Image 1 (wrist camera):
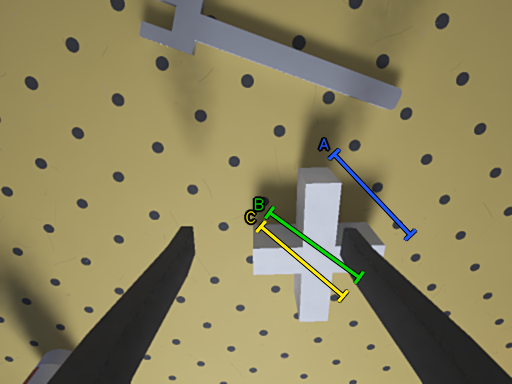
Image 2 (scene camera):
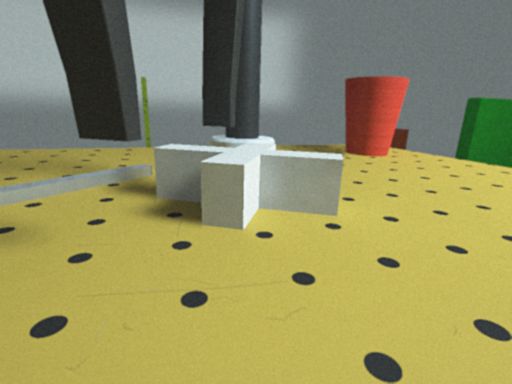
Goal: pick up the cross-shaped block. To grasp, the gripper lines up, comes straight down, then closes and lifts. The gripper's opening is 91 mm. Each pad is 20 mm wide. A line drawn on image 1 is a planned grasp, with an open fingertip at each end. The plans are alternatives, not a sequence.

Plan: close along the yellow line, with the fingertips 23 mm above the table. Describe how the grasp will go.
It's held firmly, and lifts cleanly.

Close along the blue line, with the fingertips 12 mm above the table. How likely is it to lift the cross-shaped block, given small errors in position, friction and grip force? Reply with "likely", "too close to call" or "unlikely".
unlikely
